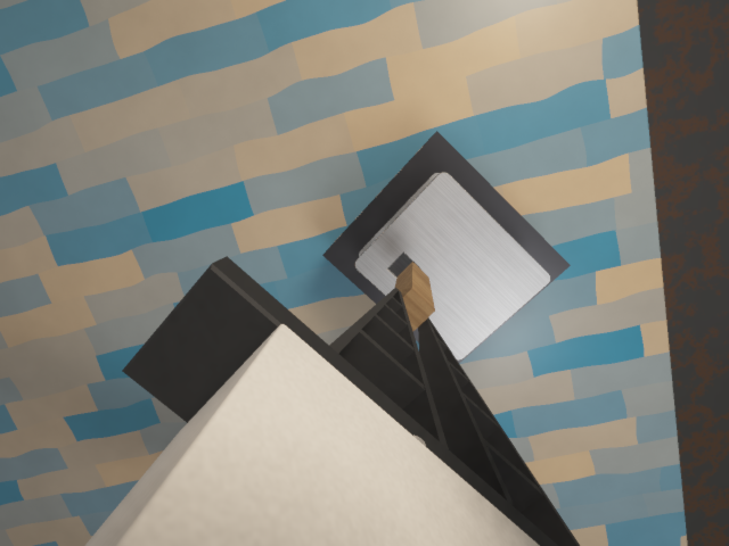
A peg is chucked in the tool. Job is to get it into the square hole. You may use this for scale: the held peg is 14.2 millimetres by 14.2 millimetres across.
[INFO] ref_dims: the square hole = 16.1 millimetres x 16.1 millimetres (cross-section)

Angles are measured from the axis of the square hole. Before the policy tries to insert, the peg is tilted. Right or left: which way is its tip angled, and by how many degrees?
Right, 3 degrees
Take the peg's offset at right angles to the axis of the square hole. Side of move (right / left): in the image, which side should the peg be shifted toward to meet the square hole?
Left
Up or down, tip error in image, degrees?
Down 3°
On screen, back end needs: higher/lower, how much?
Lower, 3°
